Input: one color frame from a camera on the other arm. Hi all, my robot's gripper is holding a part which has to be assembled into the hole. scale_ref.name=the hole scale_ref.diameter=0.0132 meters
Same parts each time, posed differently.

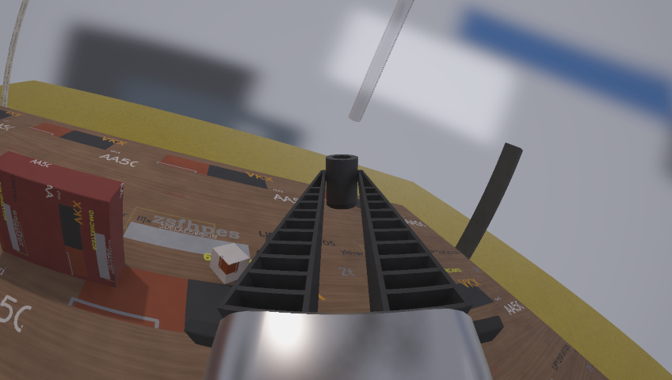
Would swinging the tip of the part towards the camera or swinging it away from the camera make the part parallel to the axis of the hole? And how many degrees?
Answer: towards, 20°
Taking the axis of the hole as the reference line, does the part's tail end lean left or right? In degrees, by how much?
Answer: right, 21°
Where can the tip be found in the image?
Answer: [354, 118]
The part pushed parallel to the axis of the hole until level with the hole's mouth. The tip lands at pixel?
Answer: [354, 158]

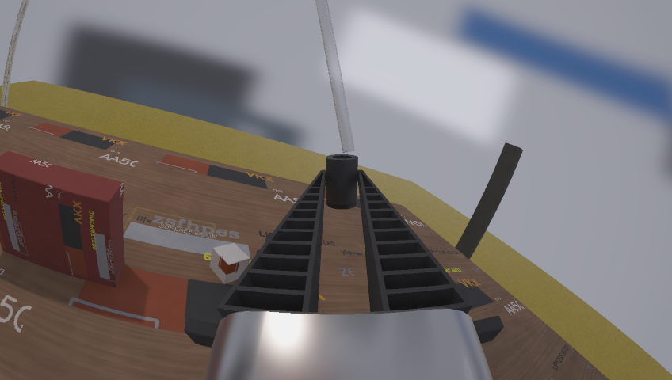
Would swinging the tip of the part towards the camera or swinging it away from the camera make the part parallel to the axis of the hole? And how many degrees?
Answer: away, 4°
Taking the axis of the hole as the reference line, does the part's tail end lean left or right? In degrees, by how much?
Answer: left, 10°
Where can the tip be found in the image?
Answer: [348, 151]
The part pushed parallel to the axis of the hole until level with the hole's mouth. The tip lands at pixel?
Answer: [348, 156]

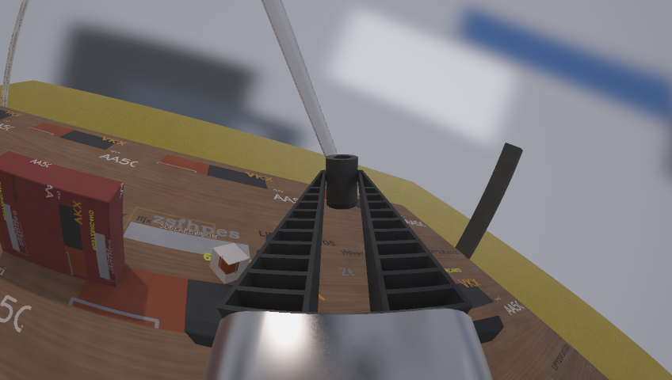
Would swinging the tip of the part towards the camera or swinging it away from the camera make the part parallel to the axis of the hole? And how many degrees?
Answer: towards, 32°
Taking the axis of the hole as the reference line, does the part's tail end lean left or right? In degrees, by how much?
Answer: left, 15°
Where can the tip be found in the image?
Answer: [331, 154]
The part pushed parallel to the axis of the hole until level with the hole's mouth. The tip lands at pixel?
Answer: [331, 160]

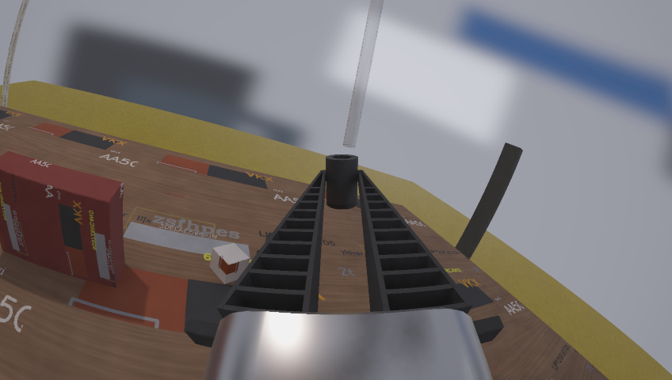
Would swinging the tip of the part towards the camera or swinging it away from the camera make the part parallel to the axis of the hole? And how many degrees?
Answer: towards, 6°
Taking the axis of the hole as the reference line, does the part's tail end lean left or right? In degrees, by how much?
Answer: right, 10°
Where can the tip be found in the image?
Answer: [349, 145]
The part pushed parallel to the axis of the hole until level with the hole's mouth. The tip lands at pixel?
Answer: [348, 156]

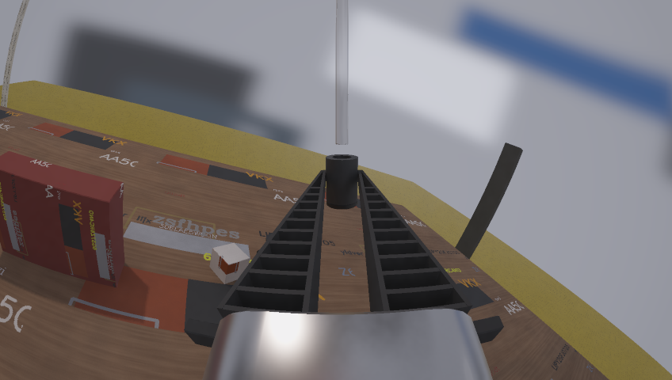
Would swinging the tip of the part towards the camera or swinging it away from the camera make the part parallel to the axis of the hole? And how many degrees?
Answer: 0°
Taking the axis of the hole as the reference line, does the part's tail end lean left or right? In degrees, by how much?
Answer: 0°
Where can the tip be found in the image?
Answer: [341, 144]
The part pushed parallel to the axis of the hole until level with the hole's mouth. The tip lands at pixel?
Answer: [341, 157]

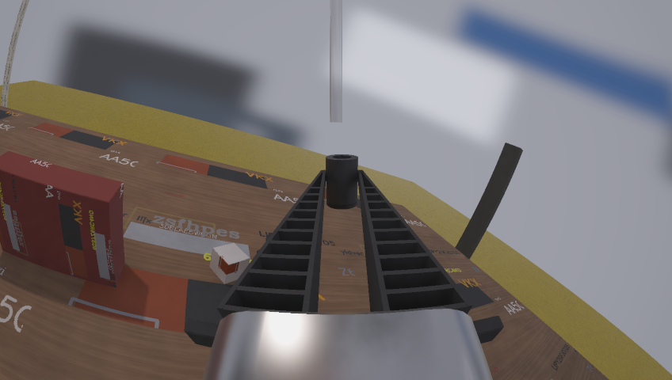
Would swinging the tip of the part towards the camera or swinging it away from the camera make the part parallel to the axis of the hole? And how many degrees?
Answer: 0°
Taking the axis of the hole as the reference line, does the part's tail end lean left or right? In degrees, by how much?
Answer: 0°
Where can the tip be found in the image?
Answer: [336, 122]
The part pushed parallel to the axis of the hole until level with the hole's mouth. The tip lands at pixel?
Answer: [336, 156]

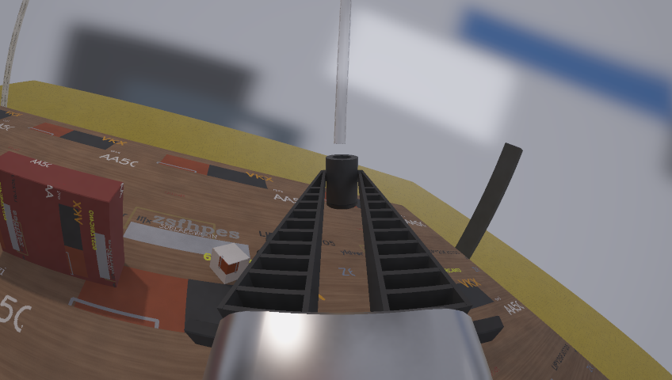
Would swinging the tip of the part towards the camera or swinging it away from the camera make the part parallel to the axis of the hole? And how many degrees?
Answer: away, 3°
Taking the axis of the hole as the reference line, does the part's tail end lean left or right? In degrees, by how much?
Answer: right, 2°
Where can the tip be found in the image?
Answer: [339, 143]
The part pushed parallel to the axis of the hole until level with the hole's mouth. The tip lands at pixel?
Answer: [339, 153]

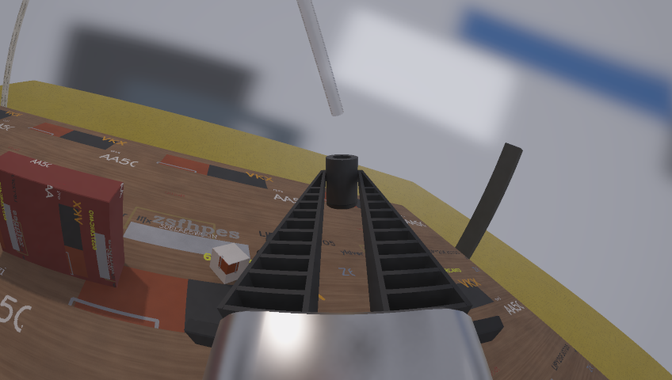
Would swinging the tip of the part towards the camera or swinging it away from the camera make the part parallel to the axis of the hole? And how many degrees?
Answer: towards, 20°
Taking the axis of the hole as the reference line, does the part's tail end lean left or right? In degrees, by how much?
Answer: left, 15°
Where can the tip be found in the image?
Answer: [337, 113]
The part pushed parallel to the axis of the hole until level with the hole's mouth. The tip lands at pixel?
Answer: [337, 157]
